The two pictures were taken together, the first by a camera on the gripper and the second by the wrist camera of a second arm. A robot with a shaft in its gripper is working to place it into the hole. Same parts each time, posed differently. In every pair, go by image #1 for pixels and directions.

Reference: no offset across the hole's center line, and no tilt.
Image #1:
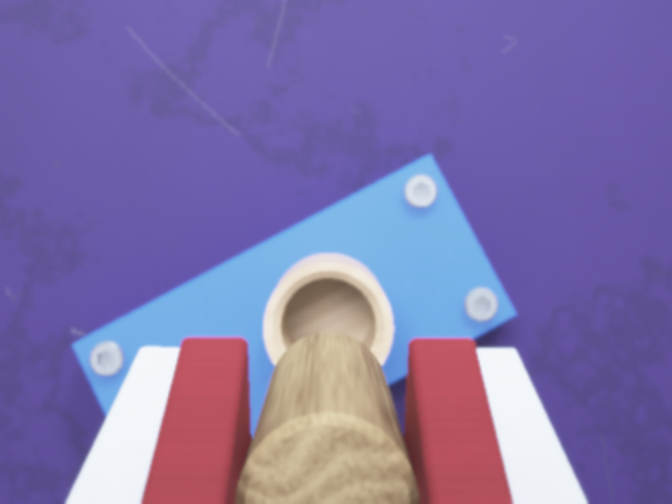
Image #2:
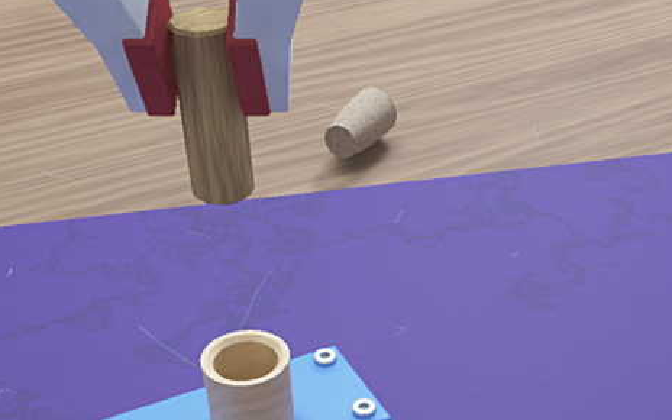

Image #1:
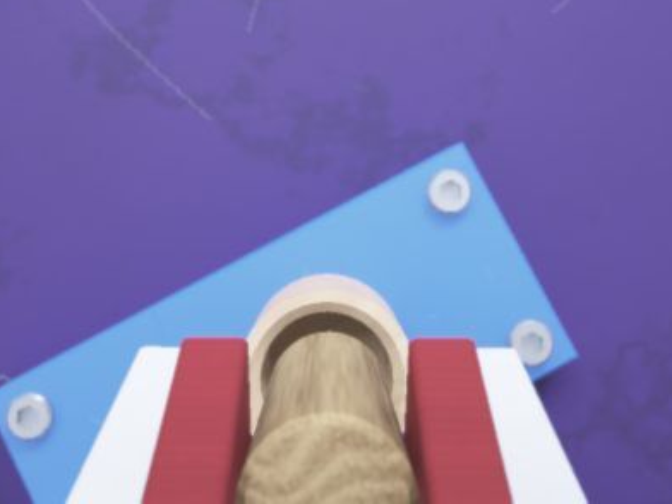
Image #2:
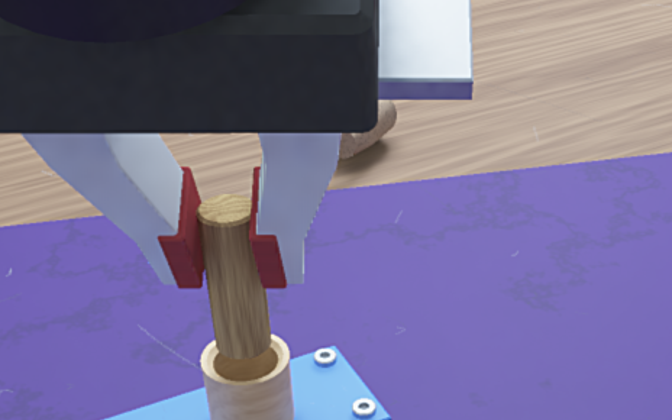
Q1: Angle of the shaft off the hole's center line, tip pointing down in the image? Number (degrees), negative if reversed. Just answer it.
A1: 0

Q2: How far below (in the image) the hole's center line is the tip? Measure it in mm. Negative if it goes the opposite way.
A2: 0
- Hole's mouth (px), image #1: (326, 381)
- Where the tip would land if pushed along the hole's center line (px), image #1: (328, 383)
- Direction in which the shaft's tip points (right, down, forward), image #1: [-0.01, 0.11, 0.99]
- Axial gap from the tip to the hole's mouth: 4 mm

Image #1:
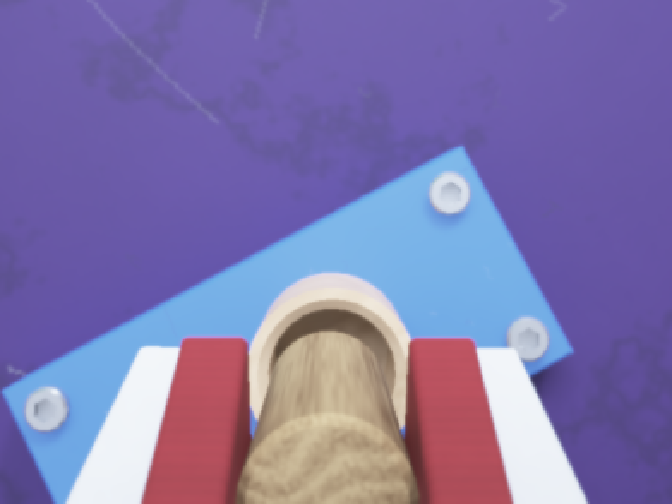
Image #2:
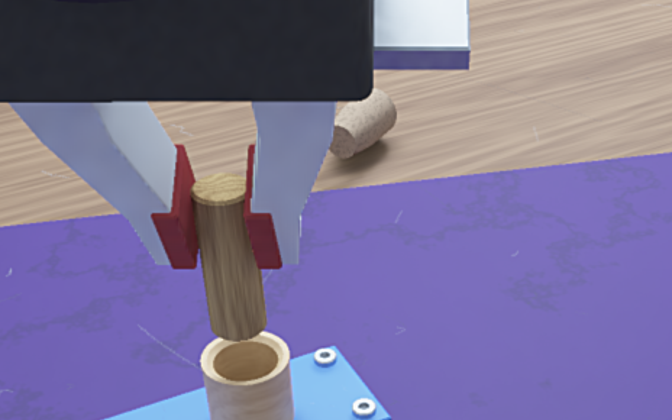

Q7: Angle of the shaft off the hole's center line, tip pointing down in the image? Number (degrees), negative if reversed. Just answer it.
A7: 0

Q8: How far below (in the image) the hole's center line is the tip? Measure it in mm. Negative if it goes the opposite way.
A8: 0
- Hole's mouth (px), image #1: (332, 375)
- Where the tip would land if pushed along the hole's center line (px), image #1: (328, 373)
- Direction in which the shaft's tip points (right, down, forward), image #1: [-0.01, 0.10, 0.99]
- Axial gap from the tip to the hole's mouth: 10 mm

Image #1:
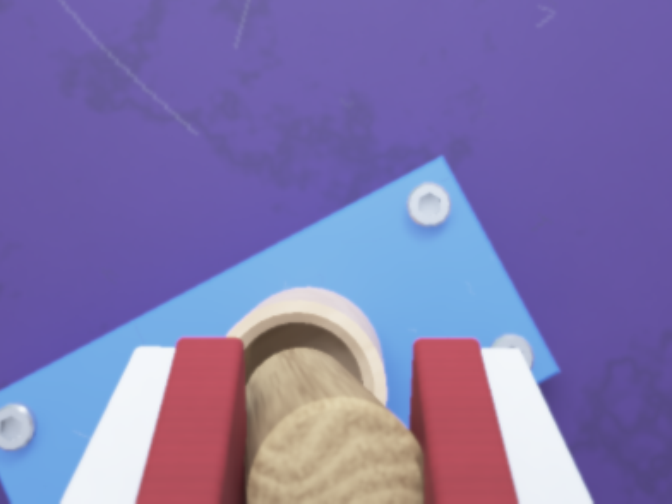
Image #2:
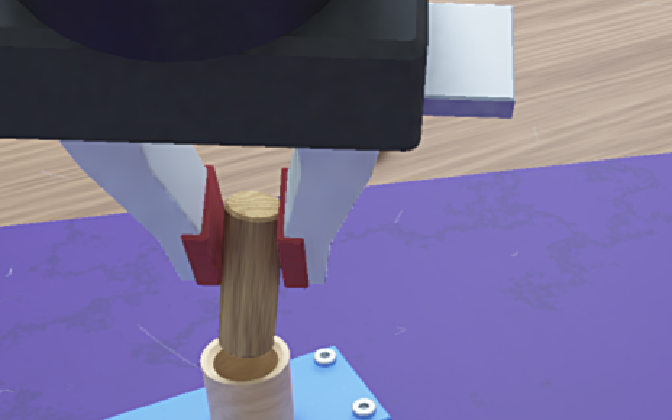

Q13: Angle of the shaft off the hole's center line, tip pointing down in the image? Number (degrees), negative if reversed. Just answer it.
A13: 3

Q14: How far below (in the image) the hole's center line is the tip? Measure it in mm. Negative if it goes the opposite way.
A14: 1
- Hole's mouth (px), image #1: (296, 392)
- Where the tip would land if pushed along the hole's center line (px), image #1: (303, 399)
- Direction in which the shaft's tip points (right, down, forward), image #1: [-0.12, 0.18, 0.98]
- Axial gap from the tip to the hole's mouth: 5 mm

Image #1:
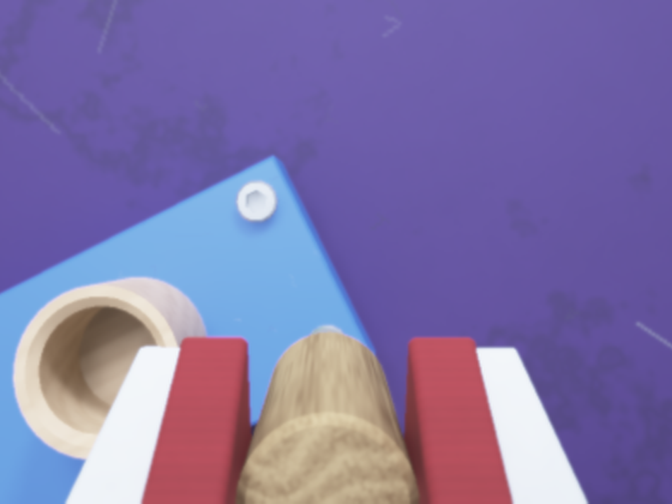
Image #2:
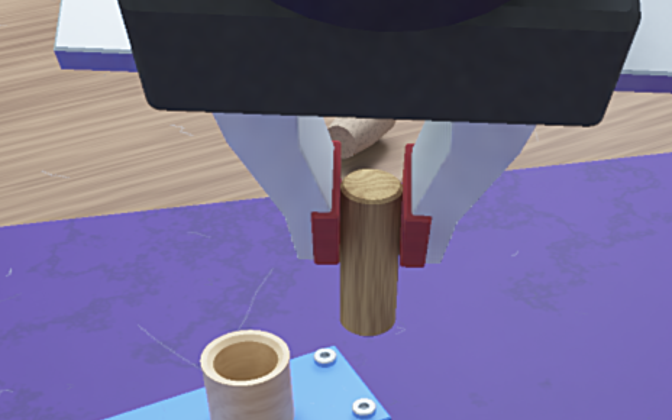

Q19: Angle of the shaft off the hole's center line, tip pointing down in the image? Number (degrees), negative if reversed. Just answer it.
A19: -3

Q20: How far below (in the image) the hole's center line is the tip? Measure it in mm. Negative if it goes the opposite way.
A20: 0
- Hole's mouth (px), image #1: (96, 371)
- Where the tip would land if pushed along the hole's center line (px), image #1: (332, 375)
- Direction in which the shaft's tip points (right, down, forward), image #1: [-0.01, 0.11, 0.99]
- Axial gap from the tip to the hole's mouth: 11 mm
